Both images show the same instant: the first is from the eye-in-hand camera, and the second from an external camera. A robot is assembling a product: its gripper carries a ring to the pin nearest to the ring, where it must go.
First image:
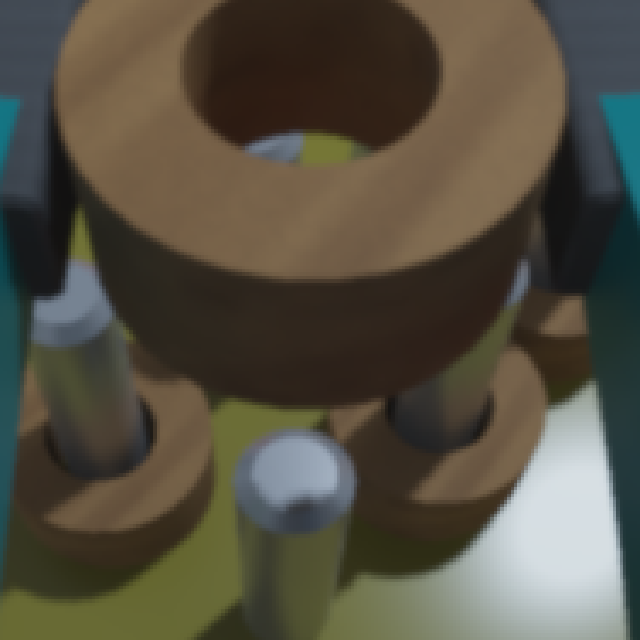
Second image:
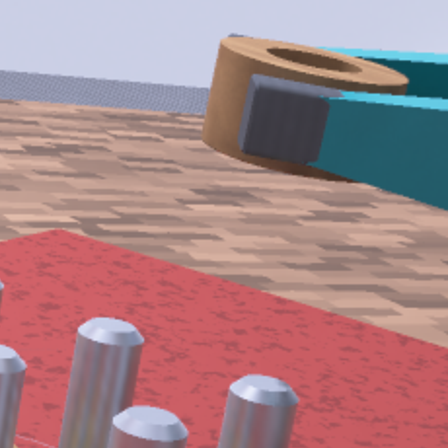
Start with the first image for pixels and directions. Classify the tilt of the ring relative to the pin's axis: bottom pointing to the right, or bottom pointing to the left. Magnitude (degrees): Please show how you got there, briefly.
Bottom at (307, 217)
10 mm back along its center line: (309, 133)
If it were straight, that would be at (311, 131)
The difference has a component of 1.8 px to the left
At about 14.48 px/mm, that's 1.8 / 14.48 = 0.1 mm
Its back end leans asin(0.1 / 10) = 1° that way, so its bottom points to the right
=> Right, 1°
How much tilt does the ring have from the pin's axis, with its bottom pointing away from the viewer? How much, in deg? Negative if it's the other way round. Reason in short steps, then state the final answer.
If it were straight, the ring would be seen about 37° from end-on
It's seen about 36° from end-on
Its back end leans 37 - 36 = 1° toward the viewer, so its bottom points away from the viewer
=> 1
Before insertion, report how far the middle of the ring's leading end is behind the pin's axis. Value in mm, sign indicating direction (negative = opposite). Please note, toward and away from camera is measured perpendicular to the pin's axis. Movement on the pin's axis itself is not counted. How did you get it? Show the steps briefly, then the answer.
The first image: bottom at (307, 217), pin at (294, 473)
The second image: bottom at (293, 156), pin at (266, 383)
Let g be the gap along the axis, d the offset away from the first image's camera, and s the offset to the right in the first image
s ≈ -0.1 mm
In the first image it looks 19.5 mm out along the axis: 0.39 g + 0.92 d = 19.5
In the second image it looks 39.8 mm out along the axis: 0.96 g - 0.03 d + 0.29 s = 39.8
Solving: g = 41.6 mm, d = 3.6 mm
=> 3.6
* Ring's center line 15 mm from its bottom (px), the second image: (311, 71)
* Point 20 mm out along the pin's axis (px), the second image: (287, 278)
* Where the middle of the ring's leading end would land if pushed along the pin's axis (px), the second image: (247, 380)
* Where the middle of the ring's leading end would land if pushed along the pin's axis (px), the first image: (295, 445)
